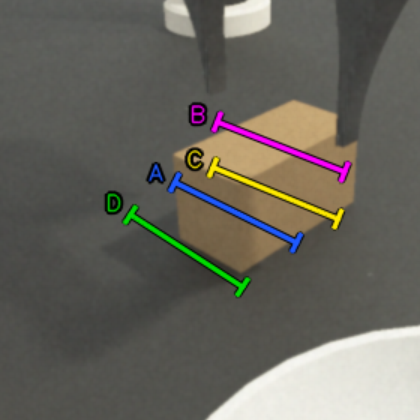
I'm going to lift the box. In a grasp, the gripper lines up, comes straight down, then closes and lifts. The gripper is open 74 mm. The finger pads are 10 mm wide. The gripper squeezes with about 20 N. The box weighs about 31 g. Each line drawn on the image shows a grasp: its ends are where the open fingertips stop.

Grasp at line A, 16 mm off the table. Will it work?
Yes.
